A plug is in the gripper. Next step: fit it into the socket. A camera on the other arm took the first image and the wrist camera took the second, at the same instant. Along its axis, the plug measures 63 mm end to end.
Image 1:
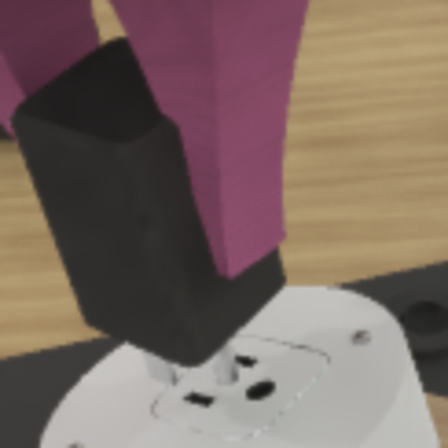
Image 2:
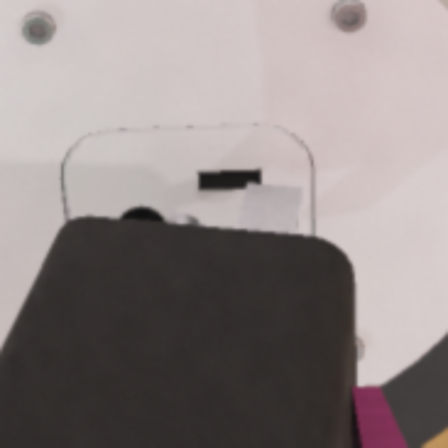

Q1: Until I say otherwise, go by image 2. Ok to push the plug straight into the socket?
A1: Not yet. Swing the plug's rear end 11.9° to the right, pivoting on its tip. Shift the plug 5.3 mm to the left and 2.3 mm further from the camera. Then guide it straight in.
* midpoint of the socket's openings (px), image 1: (239, 384)
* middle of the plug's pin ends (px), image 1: (205, 369)
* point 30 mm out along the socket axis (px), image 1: (184, 254)
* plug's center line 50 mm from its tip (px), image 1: (141, 153)
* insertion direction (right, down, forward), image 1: [0.32, 0.80, 0.50]
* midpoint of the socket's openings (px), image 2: (189, 225)
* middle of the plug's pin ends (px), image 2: (234, 232)
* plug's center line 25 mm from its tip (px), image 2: (192, 395)
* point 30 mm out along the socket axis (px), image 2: (192, 430)
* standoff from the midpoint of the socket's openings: 4.3 mm
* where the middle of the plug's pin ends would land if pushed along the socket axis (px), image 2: (232, 208)
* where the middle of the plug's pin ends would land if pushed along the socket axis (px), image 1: (212, 386)
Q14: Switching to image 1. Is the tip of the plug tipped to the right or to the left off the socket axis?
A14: left
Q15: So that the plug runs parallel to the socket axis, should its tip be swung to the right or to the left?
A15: right
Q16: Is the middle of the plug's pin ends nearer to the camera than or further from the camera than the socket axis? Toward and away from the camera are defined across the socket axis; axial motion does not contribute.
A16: further
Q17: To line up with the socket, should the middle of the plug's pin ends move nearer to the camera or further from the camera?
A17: nearer
